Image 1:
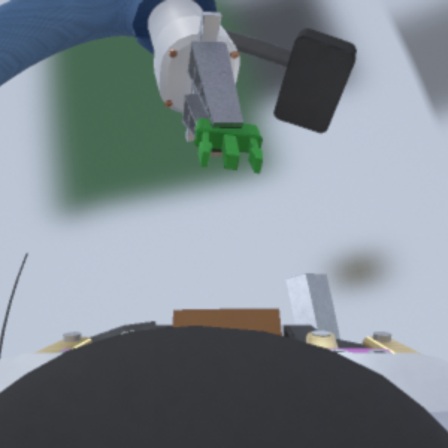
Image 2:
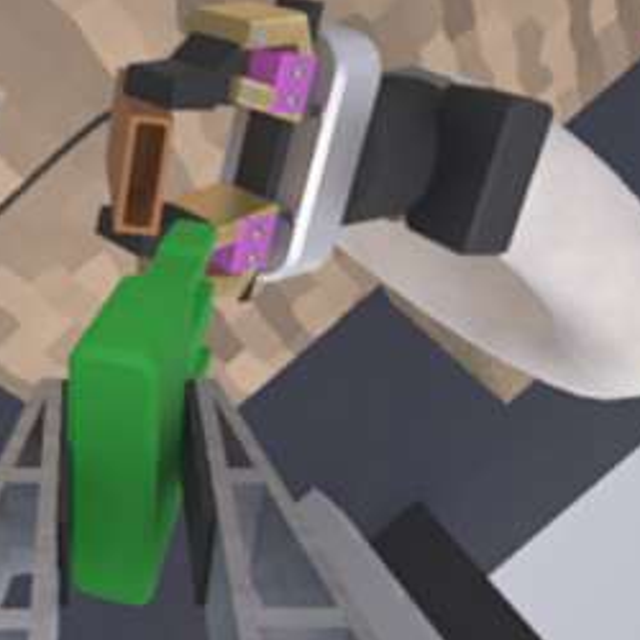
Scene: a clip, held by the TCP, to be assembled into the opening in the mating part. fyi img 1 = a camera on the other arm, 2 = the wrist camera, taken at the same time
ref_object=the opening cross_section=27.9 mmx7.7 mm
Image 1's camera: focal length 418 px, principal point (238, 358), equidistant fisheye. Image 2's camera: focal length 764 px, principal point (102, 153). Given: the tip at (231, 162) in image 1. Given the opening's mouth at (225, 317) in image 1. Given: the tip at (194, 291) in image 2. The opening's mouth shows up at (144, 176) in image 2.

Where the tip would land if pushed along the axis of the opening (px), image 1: (241, 315)
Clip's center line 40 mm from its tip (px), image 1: (227, 134)
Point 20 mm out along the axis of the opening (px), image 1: (223, 264)
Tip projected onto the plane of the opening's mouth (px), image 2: (152, 160)
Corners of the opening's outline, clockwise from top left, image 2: (136, 121), (167, 125), (151, 228), (121, 225)
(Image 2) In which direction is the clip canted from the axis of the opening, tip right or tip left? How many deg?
Right, 18°
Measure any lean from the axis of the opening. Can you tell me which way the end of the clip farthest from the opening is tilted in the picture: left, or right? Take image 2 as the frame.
Left
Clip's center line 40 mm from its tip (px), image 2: (130, 436)
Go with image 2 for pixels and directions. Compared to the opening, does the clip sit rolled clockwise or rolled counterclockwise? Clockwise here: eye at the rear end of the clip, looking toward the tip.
Counterclockwise
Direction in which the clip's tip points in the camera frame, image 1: [0.07, 0.73, -0.68]
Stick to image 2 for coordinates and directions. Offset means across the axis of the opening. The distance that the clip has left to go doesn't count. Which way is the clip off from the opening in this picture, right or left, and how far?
Right, 3 mm
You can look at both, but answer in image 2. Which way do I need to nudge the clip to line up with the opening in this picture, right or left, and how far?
Left, 3 mm
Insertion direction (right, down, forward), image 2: [-0.04, -0.30, 0.95]
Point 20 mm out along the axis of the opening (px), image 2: (152, 205)
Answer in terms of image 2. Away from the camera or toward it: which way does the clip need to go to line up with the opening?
away
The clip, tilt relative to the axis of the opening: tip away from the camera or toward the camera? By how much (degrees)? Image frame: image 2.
Away, 8°
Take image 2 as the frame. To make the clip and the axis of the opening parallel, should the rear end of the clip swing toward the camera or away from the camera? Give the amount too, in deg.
Away, 8°
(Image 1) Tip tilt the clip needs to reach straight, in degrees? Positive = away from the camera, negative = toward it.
+19°
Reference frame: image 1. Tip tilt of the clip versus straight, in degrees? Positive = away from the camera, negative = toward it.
-19°
